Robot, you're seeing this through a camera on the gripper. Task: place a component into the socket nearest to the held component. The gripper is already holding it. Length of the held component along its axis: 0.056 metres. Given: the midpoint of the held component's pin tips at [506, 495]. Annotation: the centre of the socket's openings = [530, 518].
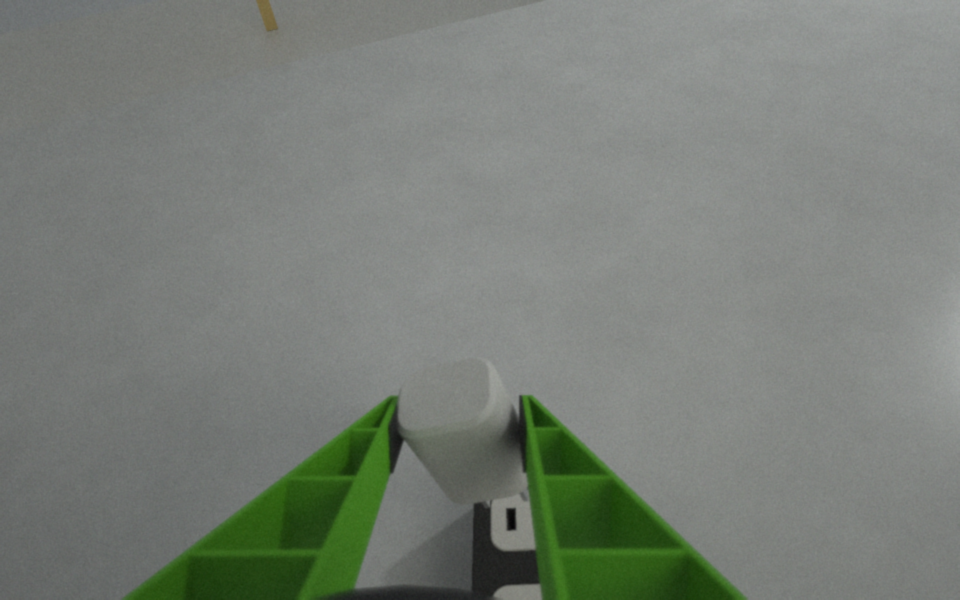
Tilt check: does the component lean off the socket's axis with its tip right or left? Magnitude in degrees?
12° right
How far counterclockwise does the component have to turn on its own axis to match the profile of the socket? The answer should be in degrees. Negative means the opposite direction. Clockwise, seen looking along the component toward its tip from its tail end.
0
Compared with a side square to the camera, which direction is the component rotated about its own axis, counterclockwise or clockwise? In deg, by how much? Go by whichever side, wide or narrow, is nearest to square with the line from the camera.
27° clockwise
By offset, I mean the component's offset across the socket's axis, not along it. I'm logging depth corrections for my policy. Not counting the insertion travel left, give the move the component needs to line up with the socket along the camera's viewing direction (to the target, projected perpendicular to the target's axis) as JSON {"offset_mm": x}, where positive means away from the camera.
{"offset_mm": -1.4}
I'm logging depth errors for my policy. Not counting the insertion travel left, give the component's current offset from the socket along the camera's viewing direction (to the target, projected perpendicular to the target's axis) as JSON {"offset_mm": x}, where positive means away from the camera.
{"offset_mm": 1.4}
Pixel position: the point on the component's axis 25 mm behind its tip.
[482, 455]
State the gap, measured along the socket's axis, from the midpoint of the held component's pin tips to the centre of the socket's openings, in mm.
13.7
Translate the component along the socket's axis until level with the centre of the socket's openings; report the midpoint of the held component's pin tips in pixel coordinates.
[510, 517]
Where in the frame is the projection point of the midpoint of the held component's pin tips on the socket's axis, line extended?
[527, 496]
